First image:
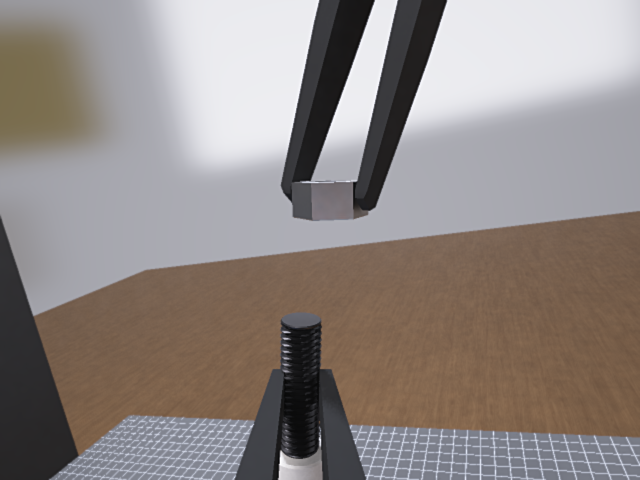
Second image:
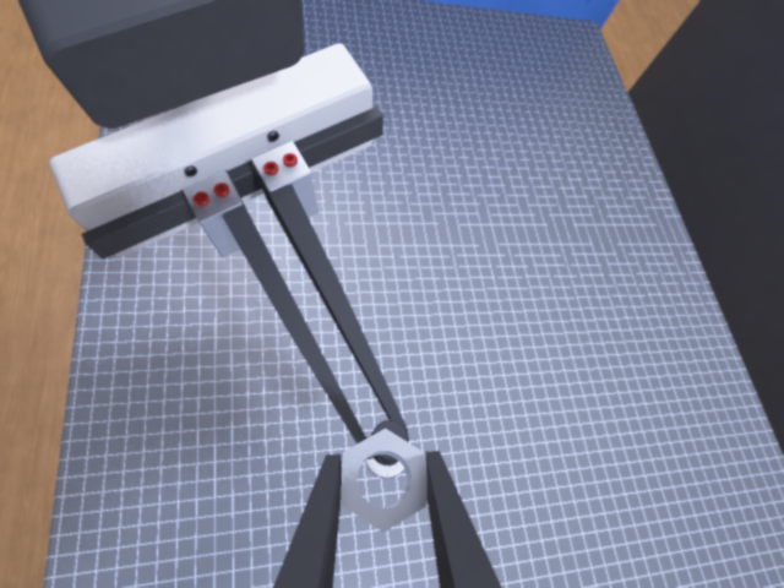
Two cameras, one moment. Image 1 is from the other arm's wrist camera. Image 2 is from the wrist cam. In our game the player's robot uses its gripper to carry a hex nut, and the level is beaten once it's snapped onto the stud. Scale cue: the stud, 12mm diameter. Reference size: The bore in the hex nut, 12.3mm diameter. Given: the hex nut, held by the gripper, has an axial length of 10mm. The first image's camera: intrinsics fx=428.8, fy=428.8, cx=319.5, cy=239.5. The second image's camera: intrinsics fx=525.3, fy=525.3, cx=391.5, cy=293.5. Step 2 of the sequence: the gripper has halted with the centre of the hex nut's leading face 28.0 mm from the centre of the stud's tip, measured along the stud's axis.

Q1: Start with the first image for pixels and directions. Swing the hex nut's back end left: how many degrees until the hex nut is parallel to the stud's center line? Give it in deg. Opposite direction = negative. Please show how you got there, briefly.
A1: Leading end at x=330, y=216
10 mm back along its center line: x=329, y=181
If it were straight, that would be at x=331, y=181
The difference has a component of 1.7 px left
At about 3.47 px/mm, that's 1.7 / 3.47 = 0.5 mm
Its back end leans asin(0.5 / 10) = 3° that way, so its leading end points right
Answer: -3
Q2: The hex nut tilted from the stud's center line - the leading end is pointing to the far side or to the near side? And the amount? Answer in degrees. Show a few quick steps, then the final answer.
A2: If it were straight, the hex nut would be seen about 83° from end-on
It's seen about 84° from end-on
Its back end leans 84 - 83 = 1° to the far side, so its leading end points to the near side
Answer: 1 degree to the near side
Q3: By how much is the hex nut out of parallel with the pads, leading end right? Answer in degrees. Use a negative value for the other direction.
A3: 4
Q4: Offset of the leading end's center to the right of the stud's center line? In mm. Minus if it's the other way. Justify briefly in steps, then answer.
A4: Leading end at x=330, y=216, stud at x=301, y=319
Gap along the axis ≈ 28.0 mm
Pushed straight on, it lands at x=328, y=307
Its miss has a component of 27.1 px right
Scale that way ≈ 3.42 px/mm
Offset = 27.1 / 3.42 = 7.9 mm
Answer: 7.9
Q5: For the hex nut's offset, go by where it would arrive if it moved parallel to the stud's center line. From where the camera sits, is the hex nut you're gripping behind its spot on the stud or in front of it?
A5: Behind
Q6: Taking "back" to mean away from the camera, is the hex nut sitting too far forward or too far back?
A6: too far back
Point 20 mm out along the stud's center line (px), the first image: x=302, y=249
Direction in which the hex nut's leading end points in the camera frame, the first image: [0.03, 0.99, 0.17]
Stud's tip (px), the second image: x=389, y=439
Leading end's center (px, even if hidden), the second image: x=381, y=480
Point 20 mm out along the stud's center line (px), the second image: x=391, y=432
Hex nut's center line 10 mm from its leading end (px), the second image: x=384, y=478
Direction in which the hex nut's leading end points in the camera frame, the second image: [-0.08, 0.37, 0.93]
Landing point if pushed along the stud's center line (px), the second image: x=381, y=483
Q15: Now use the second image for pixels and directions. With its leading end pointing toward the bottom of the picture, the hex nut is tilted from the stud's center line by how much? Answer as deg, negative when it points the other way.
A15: 0
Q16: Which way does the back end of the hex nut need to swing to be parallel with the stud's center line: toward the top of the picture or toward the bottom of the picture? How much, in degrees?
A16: 0 degrees
